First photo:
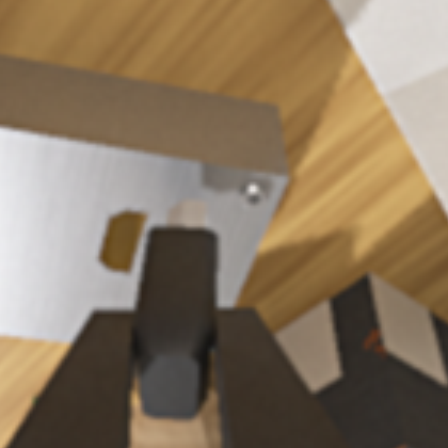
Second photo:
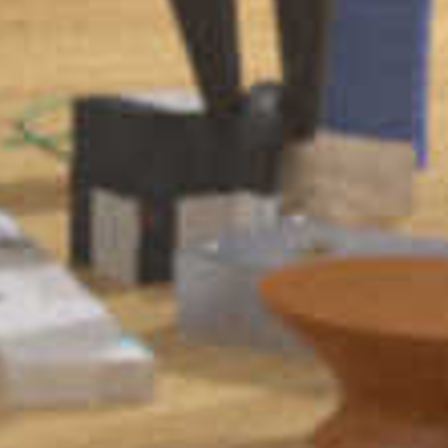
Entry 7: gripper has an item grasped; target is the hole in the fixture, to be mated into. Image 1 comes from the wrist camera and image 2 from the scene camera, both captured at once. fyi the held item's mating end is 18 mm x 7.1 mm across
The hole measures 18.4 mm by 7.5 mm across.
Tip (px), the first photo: (187, 234)
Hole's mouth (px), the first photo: (121, 241)
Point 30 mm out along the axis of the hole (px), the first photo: (116, 362)
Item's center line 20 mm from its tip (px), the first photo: (177, 315)
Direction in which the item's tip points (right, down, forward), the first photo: [0.08, -0.69, 0.72]
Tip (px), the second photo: (256, 222)
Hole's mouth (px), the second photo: (315, 251)
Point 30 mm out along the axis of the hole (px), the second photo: (317, 136)
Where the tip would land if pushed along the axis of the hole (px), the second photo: (255, 254)
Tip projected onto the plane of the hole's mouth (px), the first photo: (186, 203)
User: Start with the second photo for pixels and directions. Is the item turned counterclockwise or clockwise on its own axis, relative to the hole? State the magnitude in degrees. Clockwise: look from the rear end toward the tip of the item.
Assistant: 14° counterclockwise
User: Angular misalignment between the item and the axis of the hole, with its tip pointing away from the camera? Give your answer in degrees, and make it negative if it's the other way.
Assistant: 3
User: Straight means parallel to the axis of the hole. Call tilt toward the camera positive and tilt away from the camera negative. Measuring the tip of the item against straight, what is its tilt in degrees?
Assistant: -3°
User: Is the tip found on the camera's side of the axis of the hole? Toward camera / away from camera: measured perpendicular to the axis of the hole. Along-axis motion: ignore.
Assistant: Yes
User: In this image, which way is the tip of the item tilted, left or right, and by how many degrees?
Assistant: Left, 6 degrees
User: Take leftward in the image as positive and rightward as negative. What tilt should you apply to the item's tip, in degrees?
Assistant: -6°
